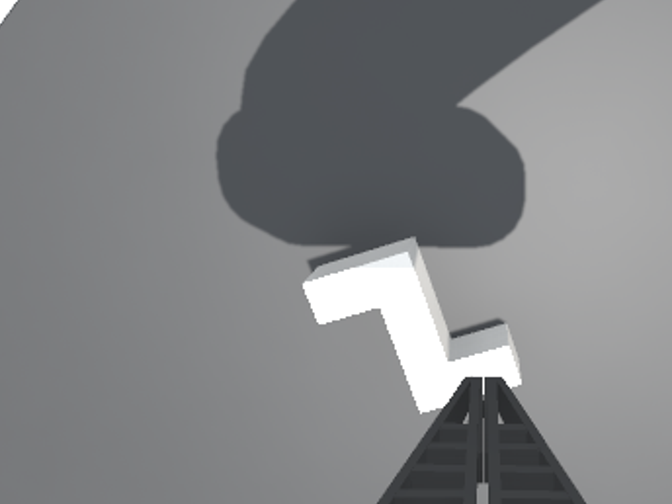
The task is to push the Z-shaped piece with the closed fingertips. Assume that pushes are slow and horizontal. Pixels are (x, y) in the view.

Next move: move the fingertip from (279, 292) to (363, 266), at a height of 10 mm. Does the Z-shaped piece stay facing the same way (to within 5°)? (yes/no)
no
